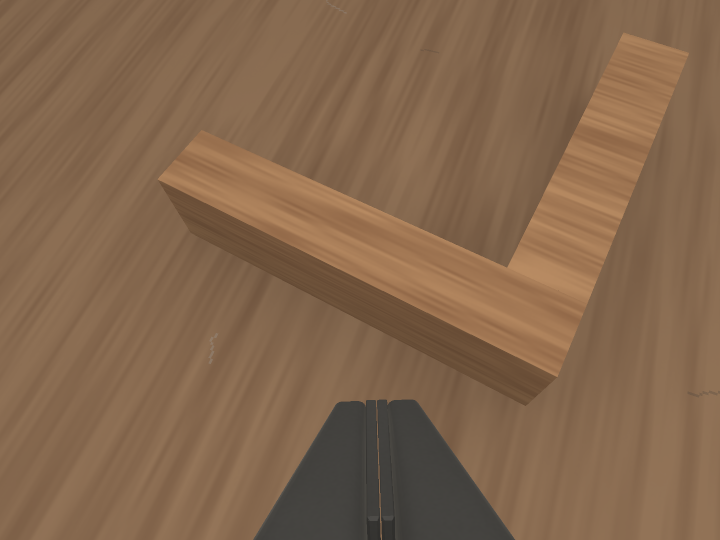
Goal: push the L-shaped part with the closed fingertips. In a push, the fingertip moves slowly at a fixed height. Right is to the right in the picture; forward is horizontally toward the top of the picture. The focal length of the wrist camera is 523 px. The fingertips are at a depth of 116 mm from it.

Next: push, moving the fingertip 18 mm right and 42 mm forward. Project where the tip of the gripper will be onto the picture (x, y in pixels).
(444, 253)

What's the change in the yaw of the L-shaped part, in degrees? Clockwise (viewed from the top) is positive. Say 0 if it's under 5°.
0
